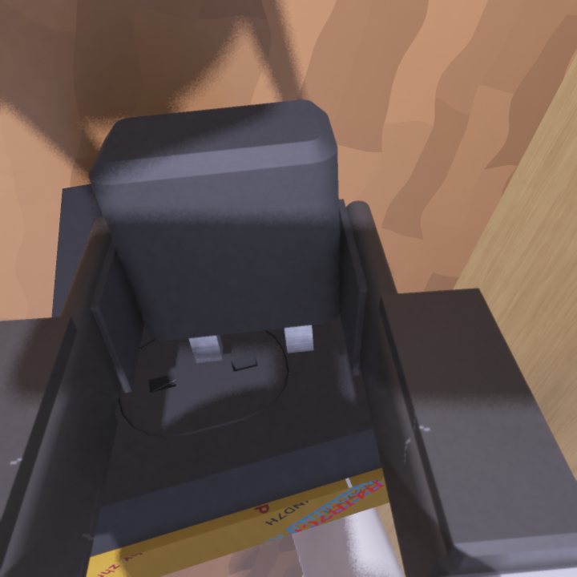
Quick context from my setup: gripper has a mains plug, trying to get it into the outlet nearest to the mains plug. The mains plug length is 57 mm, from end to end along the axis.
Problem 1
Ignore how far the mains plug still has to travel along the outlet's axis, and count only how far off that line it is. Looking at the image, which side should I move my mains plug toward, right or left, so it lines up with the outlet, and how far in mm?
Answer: Left, 13.6 mm
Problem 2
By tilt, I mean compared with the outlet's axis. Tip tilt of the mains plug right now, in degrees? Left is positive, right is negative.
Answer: -3°
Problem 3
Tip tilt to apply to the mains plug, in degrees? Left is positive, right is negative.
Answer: +3°
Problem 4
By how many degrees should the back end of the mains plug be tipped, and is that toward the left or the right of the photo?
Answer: 3°, toward the right.
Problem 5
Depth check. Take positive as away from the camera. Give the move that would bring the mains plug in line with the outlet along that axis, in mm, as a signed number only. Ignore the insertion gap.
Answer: +7.6
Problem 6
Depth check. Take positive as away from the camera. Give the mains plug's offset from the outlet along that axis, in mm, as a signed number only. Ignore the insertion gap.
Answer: -7.6
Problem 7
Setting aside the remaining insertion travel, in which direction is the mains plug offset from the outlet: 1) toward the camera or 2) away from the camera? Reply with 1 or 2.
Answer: 1
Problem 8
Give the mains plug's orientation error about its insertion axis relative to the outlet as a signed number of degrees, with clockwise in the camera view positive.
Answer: 13°
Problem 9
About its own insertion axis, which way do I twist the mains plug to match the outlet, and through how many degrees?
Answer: Counterclockwise, through 13 degrees.
